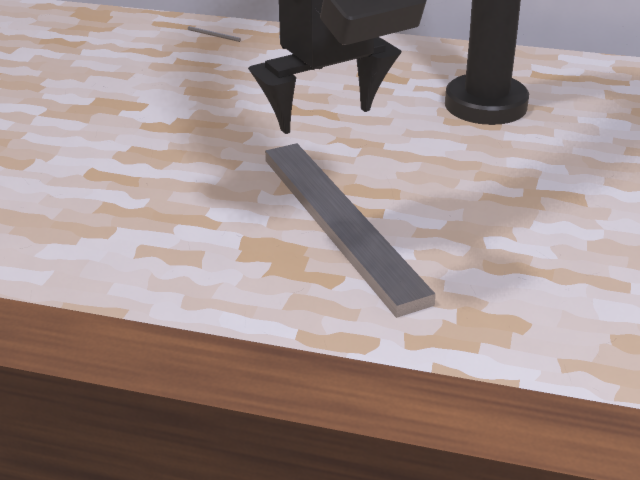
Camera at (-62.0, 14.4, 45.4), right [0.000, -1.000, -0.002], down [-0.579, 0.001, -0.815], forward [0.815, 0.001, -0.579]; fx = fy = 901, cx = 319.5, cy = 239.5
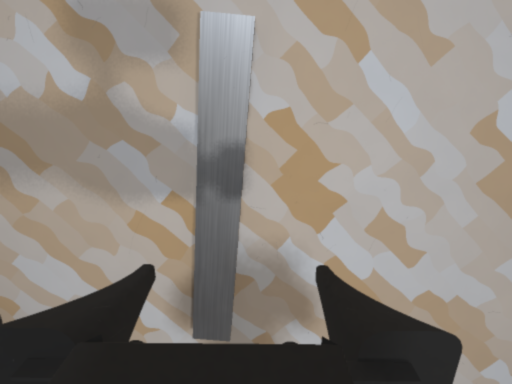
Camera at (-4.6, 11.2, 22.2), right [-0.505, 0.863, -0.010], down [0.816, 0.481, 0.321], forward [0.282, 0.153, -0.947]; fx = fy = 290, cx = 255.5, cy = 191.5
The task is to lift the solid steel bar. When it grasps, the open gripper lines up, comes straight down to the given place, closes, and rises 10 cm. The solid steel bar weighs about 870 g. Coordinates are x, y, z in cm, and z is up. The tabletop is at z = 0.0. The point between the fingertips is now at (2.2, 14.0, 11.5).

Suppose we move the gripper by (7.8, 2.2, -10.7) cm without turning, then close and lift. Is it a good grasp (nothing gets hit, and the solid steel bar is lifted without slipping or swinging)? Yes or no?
No

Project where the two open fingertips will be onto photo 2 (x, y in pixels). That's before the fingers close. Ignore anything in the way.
(183, 277) and (262, 278)
